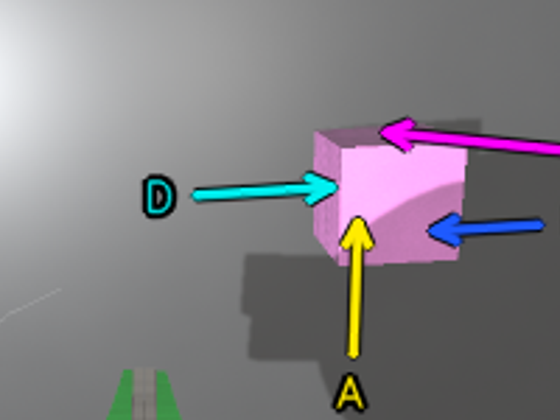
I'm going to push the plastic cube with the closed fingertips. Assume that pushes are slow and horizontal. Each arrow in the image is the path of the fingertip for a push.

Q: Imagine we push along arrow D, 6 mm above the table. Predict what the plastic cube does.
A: It slides along with almost no turn.
